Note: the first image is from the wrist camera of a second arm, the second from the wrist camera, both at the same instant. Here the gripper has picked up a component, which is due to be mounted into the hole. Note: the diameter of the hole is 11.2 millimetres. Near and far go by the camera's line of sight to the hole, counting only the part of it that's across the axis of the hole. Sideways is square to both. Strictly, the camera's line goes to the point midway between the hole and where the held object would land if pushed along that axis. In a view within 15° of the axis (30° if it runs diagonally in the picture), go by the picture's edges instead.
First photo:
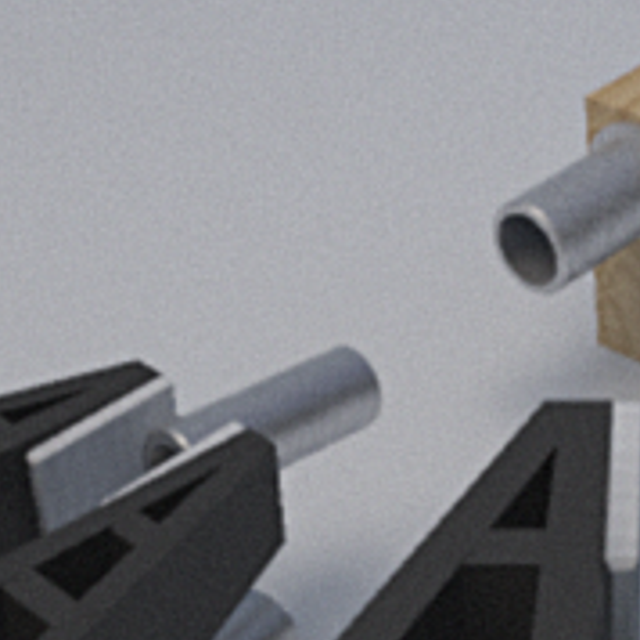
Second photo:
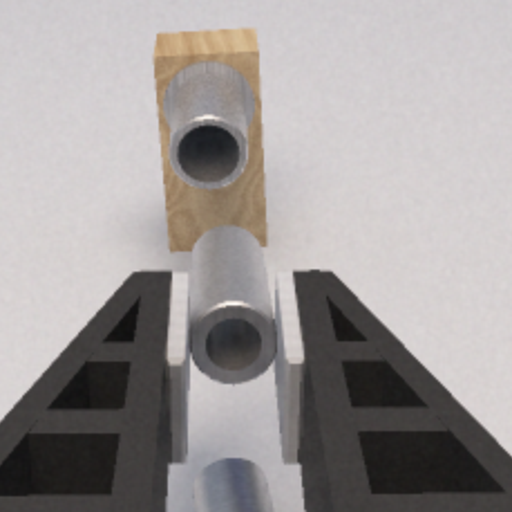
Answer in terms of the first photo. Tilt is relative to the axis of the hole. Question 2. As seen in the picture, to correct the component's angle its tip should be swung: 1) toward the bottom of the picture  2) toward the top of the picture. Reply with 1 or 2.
2
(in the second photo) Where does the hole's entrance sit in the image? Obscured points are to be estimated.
(208, 154)
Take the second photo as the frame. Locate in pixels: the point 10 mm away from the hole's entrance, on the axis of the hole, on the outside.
(208, 178)
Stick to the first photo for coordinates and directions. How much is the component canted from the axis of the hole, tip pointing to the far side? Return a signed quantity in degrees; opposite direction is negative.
6.9
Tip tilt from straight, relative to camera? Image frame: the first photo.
6.9° away from the camera.
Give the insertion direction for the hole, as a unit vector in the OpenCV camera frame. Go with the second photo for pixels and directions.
[-0.01, -0.35, 0.93]
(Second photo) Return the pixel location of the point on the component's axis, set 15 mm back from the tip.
(230, 301)
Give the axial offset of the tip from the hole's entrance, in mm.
35.2
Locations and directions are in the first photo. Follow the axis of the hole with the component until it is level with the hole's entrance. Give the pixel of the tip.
(543, 263)
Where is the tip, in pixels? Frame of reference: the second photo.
(227, 260)
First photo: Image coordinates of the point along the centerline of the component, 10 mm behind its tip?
(290, 415)
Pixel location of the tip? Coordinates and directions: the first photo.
(351, 386)
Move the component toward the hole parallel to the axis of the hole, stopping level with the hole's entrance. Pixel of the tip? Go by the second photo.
(224, 159)
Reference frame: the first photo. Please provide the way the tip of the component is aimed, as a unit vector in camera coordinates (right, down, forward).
[0.59, -0.22, 0.78]
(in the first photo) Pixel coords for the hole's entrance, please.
(527, 249)
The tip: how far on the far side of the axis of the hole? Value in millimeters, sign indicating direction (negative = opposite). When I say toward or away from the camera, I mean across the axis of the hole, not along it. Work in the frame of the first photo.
-1.3
